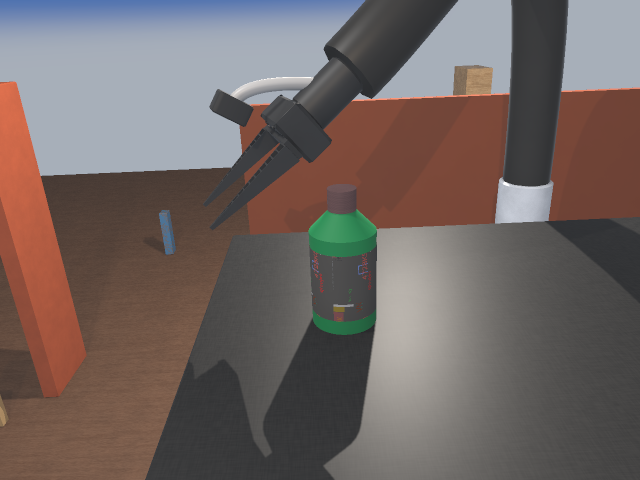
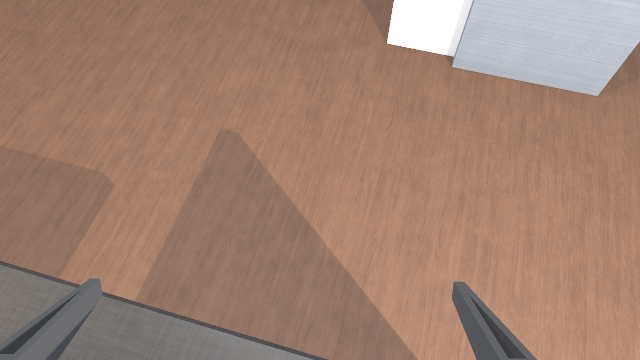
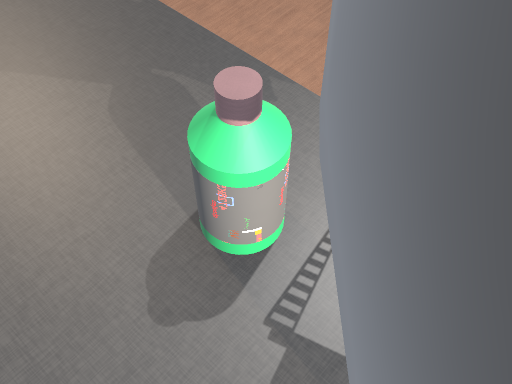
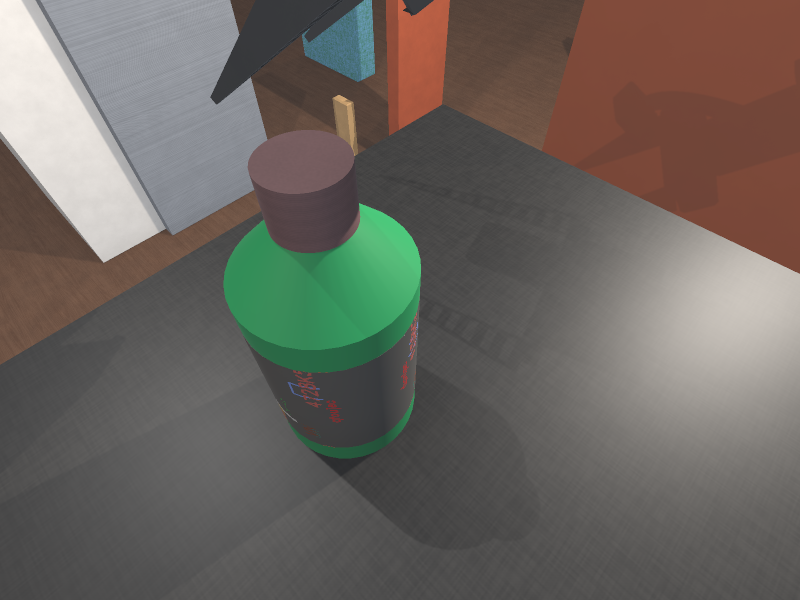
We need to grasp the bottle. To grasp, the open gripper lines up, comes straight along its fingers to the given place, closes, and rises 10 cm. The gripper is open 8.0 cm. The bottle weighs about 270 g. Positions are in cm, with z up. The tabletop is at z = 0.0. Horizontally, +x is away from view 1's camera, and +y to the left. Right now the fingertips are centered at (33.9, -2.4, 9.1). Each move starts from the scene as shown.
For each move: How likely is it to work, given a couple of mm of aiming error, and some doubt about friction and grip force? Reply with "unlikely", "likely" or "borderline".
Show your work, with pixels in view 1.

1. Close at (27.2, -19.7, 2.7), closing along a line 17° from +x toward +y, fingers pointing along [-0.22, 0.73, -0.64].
Open fingertips: (353, 273) and (381, 307)
Their height above the table: 2.7 cm
Way in: clear.
The fingers overlap it by 1.1 cm from their tips.
They only catch its edge, so the first finger pushes it aside.
Answer: unlikely

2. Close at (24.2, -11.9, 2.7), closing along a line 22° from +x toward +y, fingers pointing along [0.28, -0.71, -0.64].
Open fingertips: (278, 289) and (304, 326)
Their height above the table: 2.7 cm
Way in: clear.
Between the pads: nothing. They close 3.1 cm short of it.
Answer: unlikely
